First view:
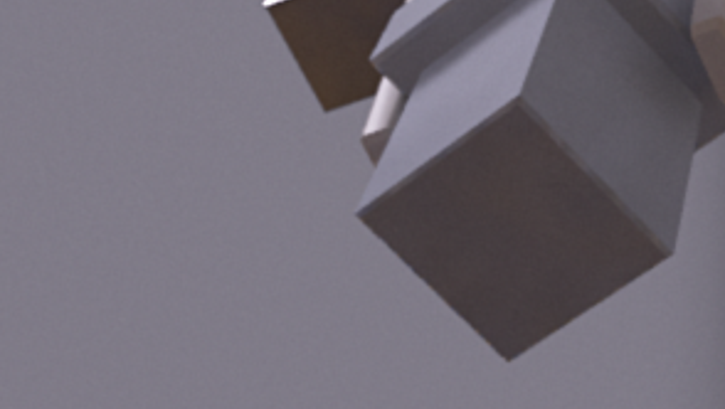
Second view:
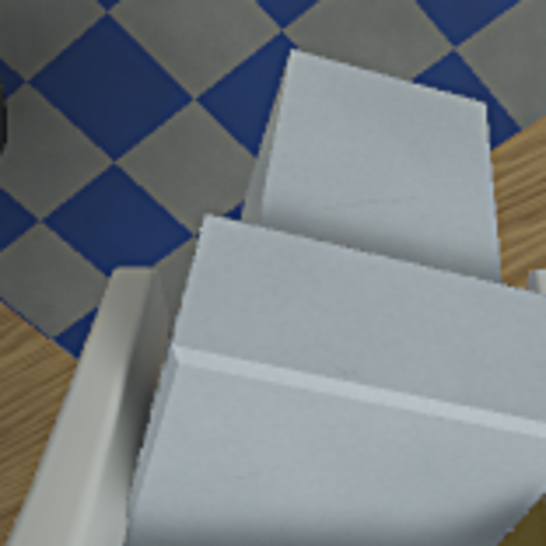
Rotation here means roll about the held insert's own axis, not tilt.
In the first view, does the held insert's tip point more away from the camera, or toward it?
Toward
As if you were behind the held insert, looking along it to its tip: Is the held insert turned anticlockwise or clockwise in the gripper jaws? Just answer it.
Clockwise
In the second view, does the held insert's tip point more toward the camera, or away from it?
Away
